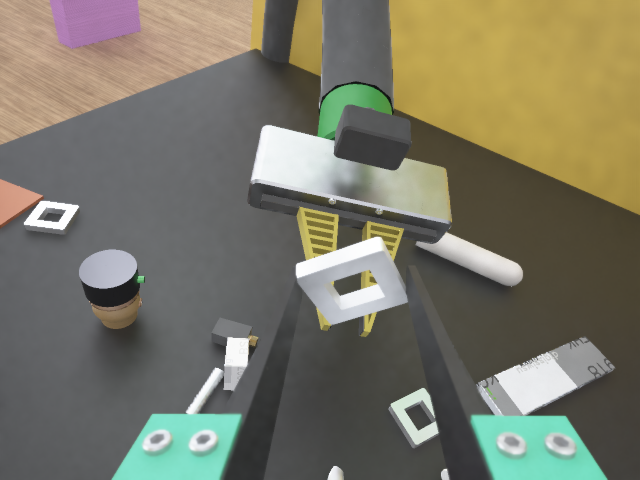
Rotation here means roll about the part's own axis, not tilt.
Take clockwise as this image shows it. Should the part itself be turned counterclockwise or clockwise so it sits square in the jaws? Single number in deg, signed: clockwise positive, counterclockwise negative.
20
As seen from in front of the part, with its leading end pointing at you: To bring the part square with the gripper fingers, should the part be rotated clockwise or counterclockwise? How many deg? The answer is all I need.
counterclockwise, 20°
